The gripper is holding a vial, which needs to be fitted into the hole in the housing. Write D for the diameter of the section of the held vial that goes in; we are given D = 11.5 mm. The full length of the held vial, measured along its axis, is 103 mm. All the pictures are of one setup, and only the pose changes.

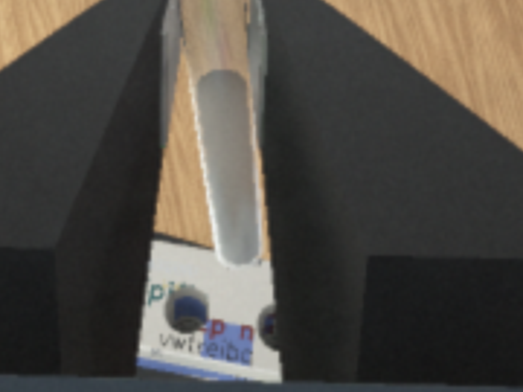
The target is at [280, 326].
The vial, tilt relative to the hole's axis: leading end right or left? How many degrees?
5.9° right
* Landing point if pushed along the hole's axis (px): [234, 315]

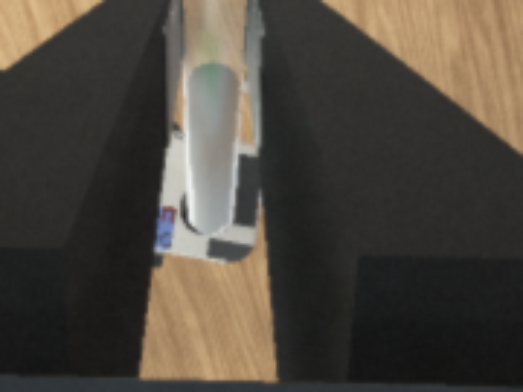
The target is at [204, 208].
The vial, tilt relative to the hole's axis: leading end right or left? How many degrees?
2.0° left
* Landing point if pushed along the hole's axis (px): [211, 215]

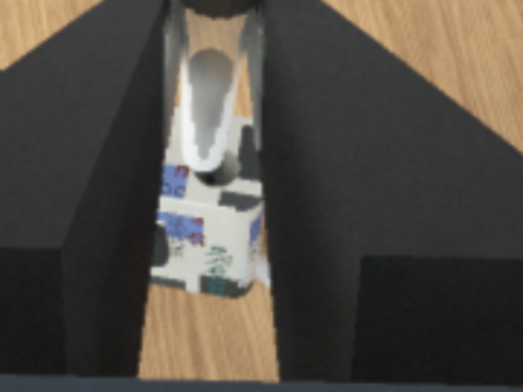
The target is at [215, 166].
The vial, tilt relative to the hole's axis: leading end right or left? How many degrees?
1.7° left
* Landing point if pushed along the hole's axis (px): [203, 159]

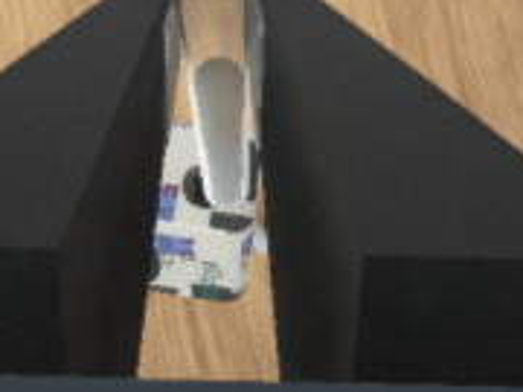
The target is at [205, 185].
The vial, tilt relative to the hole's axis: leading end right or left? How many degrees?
2.9° right
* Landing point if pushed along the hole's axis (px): [226, 191]

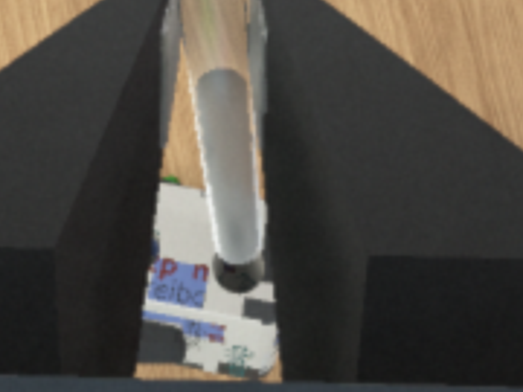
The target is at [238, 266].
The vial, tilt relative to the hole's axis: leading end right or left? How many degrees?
6.1° right
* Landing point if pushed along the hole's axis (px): [237, 253]
